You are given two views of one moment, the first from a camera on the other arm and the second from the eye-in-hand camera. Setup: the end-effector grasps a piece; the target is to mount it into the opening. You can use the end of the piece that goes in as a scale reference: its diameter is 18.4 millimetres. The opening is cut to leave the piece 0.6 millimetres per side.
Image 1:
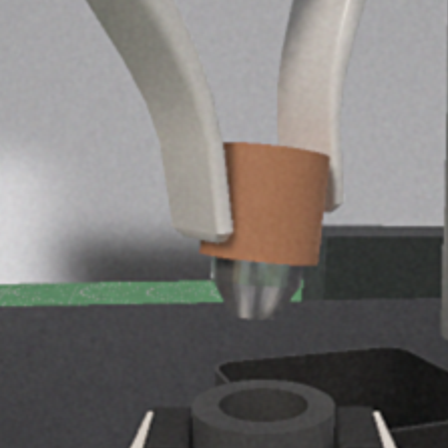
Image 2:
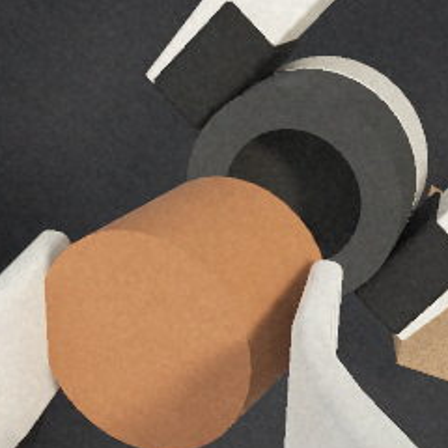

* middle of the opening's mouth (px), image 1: x=263, y=404
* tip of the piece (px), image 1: x=252, y=315
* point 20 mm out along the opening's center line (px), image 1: x=263, y=315
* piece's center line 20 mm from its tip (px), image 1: x=262, y=216
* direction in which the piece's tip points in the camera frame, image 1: [-0.10, 0.98, 0.20]
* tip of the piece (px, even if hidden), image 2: x=272, y=248
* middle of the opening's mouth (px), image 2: x=292, y=199
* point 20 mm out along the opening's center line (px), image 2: x=251, y=244
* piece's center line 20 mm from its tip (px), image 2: x=199, y=303
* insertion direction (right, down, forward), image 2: [0.19, -0.45, 0.87]
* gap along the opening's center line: 20.4 mm
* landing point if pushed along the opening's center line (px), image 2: x=312, y=202
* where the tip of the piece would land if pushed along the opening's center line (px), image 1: x=253, y=407

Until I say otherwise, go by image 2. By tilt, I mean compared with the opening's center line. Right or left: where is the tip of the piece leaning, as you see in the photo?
right

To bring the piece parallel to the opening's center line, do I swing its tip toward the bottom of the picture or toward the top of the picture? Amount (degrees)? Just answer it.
0 deg

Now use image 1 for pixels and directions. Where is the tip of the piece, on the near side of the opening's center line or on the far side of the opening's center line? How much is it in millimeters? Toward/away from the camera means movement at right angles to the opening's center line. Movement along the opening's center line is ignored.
1.9 mm to the near side

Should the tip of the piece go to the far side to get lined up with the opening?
yes
